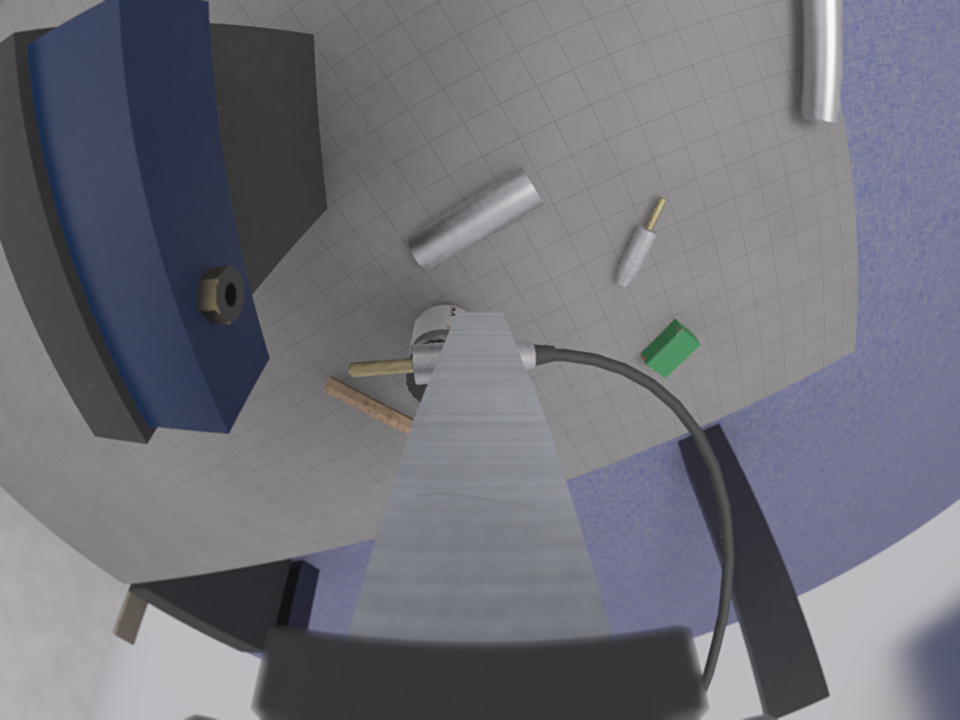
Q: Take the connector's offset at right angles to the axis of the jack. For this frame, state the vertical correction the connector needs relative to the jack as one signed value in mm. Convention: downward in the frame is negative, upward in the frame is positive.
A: +16.4 mm
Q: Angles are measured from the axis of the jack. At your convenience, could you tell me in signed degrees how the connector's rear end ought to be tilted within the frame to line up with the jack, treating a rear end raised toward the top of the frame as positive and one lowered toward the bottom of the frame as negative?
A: -5.2°
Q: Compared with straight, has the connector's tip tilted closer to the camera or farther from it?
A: Closer to the camera.
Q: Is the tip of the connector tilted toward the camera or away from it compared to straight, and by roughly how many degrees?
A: Toward the camera, 2.5°
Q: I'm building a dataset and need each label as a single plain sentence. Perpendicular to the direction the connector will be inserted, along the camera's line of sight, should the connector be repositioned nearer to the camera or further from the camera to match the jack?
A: It should be repositioned nearer to the camera.
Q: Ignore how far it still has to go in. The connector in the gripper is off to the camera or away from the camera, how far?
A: Away from the camera, 44.7 mm.
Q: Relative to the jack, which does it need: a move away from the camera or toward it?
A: toward
